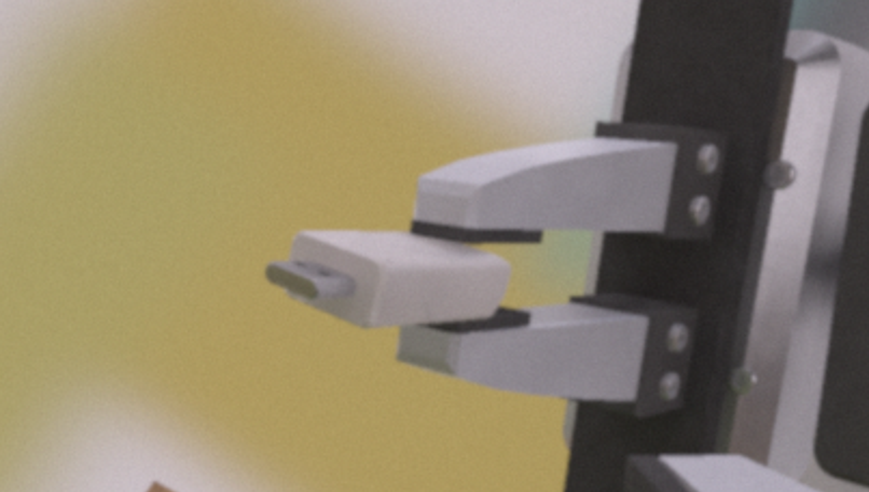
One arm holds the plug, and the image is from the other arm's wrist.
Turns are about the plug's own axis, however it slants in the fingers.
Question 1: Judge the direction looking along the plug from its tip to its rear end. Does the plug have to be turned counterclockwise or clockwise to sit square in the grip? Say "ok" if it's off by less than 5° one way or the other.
Counterclockwise
